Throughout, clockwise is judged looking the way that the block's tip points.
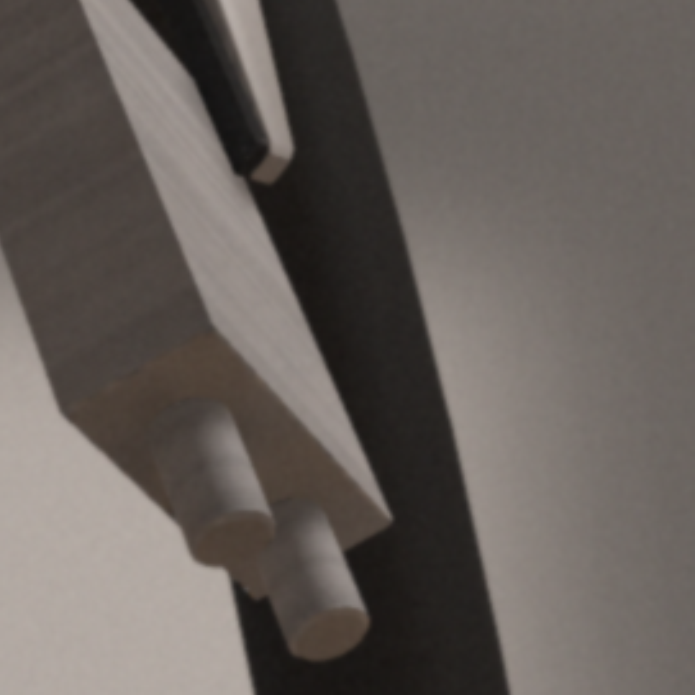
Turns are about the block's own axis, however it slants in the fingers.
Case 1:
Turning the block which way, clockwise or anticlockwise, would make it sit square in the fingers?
clockwise
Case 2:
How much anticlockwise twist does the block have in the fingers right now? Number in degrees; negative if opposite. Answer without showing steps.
28
